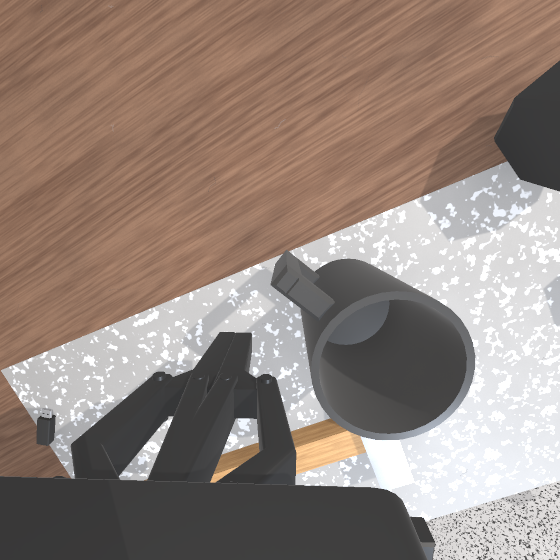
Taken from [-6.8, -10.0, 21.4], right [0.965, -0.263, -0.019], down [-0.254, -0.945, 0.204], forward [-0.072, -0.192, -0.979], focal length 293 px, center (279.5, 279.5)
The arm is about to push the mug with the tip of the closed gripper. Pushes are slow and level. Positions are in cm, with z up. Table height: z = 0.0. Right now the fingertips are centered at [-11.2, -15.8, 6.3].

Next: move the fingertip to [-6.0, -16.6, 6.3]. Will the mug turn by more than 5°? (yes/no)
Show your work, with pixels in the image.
The push goes from [235, 342] to [330, 333].
In the image, it goes mostly right.
The center of mass is at [352, 318]. Projected to the push's height, it's at [360, 329].
The push's line passes through the center of mass.
Pushing right, through the center of mass, slides it with almost no turn.
Answer: no
